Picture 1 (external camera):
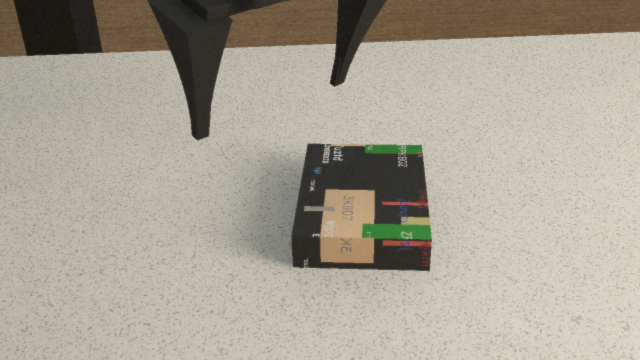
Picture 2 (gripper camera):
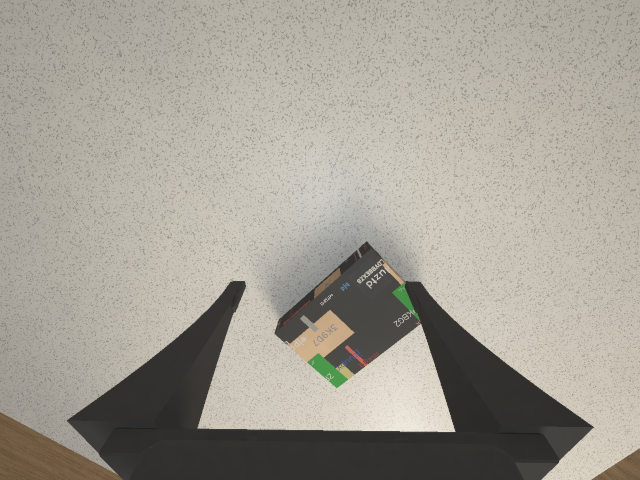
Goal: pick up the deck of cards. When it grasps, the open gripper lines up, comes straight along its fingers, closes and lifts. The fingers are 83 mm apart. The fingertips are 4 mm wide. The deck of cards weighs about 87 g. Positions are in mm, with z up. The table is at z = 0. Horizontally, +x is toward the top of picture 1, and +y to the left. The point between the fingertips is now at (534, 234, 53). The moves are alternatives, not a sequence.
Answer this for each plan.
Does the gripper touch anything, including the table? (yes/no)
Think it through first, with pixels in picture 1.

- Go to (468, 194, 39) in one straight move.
Path of the gripper's tip: (273, 108) to (355, 199)
Height above the table: 53 mm to 39 mm
Nothing is in the way.
Answer: no

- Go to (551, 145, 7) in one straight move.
Path of the gripper's tip: (273, 108) to (435, 166)
Height above the table: 53 mm to 7 mm
After 76 mm, a finger hits the deck of cards at (344, 182).
Answer: yes
